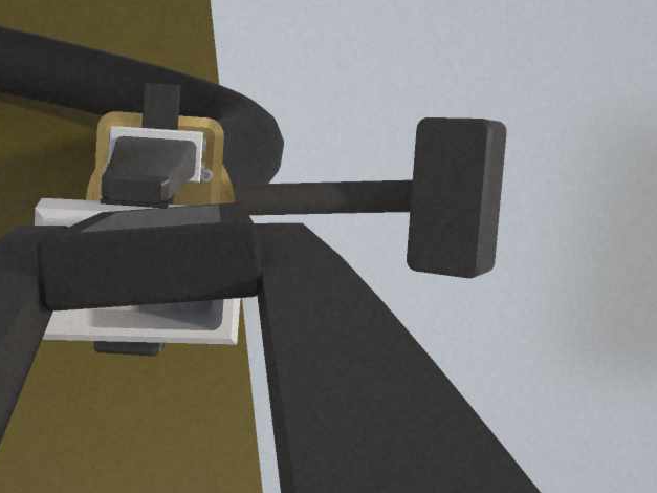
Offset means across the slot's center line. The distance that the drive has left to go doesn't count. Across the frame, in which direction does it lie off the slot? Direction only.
right
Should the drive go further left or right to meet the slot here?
left
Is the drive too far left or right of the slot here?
right
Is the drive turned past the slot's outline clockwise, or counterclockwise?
counterclockwise
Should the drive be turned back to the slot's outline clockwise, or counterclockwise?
clockwise
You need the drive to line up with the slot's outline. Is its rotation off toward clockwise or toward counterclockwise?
It's off toward counterclockwise.
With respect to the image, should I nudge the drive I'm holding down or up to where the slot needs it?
down
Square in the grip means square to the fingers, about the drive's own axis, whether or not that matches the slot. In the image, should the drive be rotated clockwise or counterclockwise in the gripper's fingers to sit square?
clockwise
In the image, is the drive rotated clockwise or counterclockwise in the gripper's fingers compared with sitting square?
counterclockwise
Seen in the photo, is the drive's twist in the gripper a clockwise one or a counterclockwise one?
It's a counterclockwise twist.
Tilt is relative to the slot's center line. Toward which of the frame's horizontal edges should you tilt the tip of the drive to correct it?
Toward the top edge
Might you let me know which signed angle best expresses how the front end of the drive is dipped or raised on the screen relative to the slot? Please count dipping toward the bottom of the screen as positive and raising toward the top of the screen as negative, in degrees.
+4°
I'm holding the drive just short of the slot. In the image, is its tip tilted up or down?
Down
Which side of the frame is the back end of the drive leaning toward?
Left
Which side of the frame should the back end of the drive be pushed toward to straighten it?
Right
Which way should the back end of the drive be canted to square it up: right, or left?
It should be canted right.
